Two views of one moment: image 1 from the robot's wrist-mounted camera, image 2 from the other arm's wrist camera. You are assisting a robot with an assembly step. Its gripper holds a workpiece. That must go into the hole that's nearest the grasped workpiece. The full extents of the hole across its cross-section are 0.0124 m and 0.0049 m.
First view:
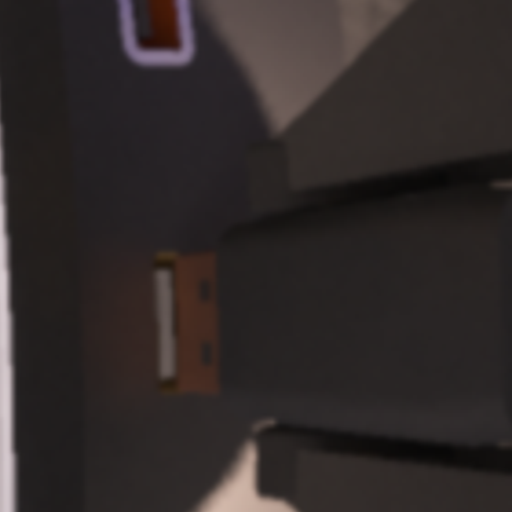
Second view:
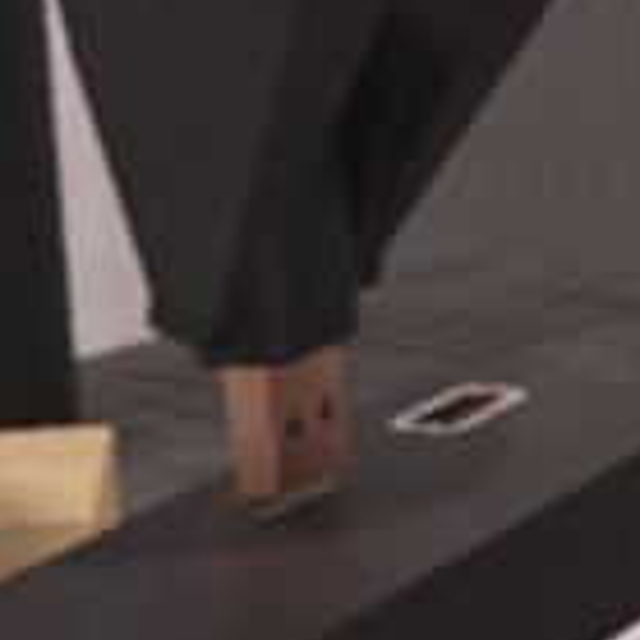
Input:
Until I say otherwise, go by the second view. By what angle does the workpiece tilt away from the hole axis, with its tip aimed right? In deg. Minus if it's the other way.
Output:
3.1
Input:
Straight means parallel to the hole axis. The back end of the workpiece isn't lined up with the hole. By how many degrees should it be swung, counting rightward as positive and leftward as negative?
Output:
+3.1°
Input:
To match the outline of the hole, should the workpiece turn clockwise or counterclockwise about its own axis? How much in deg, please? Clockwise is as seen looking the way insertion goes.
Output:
counterclockwise, 0.7 degrees
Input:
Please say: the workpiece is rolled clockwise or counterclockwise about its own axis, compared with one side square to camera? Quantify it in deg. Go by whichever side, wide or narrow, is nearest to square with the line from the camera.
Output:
clockwise, 34.0 degrees
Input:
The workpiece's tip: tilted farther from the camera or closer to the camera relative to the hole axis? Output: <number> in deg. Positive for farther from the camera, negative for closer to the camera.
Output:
-2.0
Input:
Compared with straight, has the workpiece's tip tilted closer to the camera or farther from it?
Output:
Closer to the camera.
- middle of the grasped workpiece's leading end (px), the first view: [197, 322]
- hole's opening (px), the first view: [178, 323]
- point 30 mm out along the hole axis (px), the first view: [389, 317]
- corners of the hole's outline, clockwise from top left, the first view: [153, 255], [197, 254], [202, 391], [158, 393]
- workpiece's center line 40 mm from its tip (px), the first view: [482, 314]
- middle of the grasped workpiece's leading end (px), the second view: [296, 481]
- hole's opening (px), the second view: [287, 497]
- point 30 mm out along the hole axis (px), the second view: [262, 161]
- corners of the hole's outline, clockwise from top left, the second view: [225, 514], [299, 476], [346, 481], [273, 519]
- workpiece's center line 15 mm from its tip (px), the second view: [274, 315]
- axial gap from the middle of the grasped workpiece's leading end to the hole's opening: 1.5 mm
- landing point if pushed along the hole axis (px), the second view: [297, 498]
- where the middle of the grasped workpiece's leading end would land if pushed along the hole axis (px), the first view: [188, 322]
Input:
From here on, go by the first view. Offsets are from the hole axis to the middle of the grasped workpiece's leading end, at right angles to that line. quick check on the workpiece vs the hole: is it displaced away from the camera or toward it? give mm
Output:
away from the camera, 1.1 mm
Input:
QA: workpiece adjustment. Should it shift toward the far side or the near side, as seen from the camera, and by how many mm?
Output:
Near side, 1.1 mm
